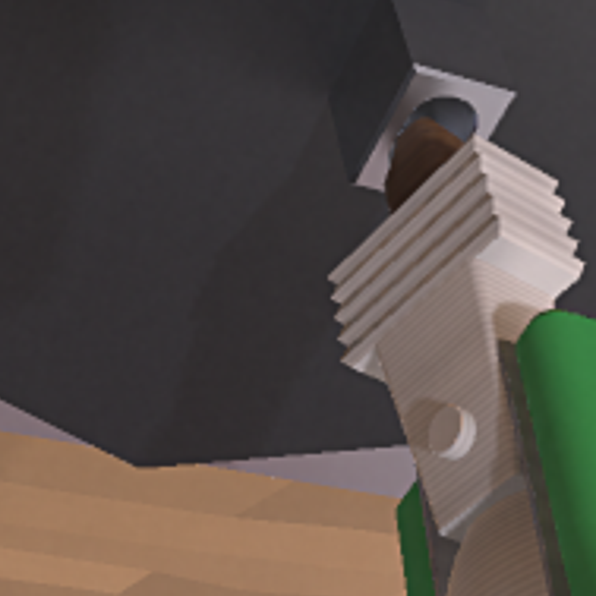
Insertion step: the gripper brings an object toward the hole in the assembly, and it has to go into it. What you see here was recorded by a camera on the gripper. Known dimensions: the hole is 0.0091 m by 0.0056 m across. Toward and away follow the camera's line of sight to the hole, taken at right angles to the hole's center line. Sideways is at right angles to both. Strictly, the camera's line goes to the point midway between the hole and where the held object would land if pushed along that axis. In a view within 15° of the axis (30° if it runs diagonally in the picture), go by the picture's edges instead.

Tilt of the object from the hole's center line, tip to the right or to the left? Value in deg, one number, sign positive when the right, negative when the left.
1
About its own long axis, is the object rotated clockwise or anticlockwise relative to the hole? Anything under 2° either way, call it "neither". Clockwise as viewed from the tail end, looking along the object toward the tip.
Clockwise
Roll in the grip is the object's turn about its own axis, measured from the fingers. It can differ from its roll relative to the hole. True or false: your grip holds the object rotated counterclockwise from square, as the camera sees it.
False
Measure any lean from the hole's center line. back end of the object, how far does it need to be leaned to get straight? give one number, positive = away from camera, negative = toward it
-2°
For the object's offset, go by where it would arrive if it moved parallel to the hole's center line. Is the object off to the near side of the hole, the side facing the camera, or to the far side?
near
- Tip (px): (416, 134)
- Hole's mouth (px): (432, 141)
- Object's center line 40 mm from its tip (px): (515, 555)
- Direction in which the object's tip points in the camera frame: [0.00, -0.80, 0.60]
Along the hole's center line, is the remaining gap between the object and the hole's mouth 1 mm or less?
Yes
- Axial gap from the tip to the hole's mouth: 0.2 mm
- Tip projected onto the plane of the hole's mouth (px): (416, 132)
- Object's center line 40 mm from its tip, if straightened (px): (527, 542)
